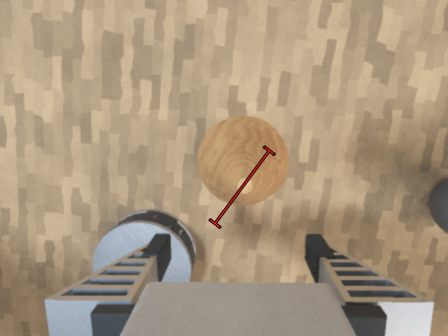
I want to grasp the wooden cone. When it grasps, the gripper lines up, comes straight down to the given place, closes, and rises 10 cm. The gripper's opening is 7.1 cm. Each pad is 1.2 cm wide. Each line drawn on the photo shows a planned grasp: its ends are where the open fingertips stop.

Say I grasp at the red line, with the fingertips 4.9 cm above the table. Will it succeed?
Yes.
